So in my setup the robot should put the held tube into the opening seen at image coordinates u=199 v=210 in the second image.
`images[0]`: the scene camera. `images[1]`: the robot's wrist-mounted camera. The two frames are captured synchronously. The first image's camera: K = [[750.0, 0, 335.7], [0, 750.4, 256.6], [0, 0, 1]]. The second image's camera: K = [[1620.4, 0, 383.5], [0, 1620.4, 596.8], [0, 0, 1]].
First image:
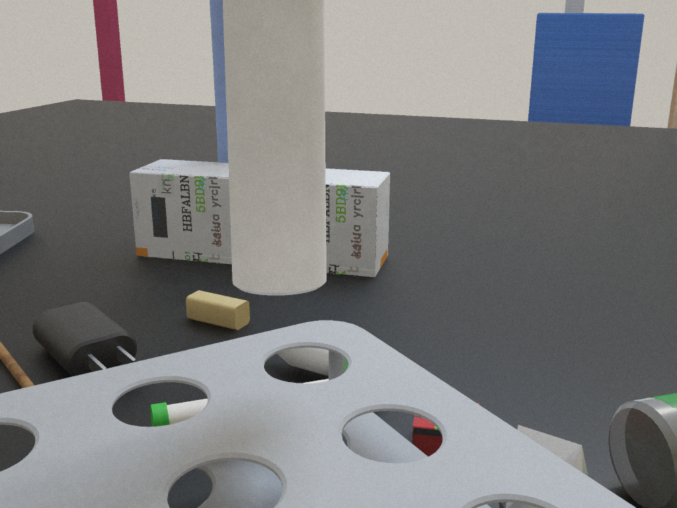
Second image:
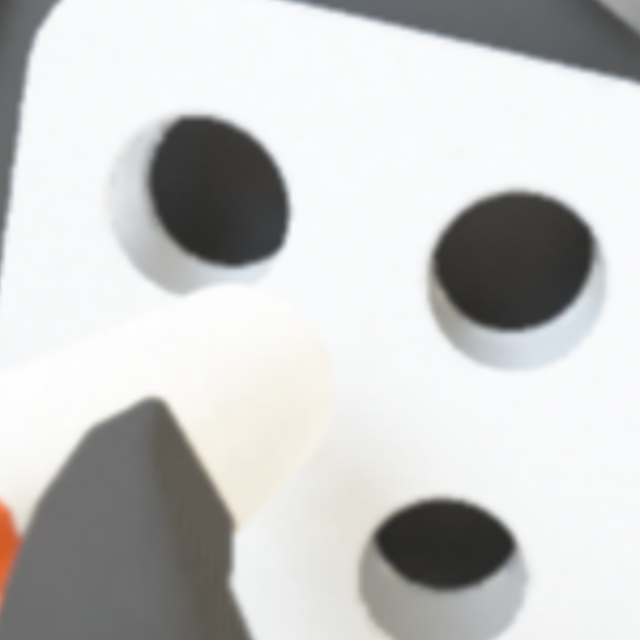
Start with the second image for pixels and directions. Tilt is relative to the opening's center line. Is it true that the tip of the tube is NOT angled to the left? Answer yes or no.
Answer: yes
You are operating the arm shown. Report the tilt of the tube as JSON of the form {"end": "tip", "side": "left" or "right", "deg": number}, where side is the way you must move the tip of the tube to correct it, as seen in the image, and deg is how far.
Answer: {"end": "tip", "side": "left", "deg": 5.1}
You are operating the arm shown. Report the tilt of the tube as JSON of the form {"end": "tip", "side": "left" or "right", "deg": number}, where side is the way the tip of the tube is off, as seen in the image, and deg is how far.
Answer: {"end": "tip", "side": "right", "deg": 5.1}
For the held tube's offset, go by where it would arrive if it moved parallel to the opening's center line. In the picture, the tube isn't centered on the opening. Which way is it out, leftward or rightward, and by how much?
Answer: Rightward, 9 mm
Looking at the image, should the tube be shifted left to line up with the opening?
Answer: Yes
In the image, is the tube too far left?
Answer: No
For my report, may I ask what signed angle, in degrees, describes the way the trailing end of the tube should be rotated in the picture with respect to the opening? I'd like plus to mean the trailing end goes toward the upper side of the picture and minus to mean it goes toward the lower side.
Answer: -4.1°
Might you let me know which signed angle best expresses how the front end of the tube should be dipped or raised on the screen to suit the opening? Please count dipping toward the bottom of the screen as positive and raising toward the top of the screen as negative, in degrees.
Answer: -4.1°
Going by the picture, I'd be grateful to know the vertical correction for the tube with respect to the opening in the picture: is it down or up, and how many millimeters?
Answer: Up, 17 mm
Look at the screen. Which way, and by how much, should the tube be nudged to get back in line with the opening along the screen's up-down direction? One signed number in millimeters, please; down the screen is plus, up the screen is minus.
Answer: -17 mm
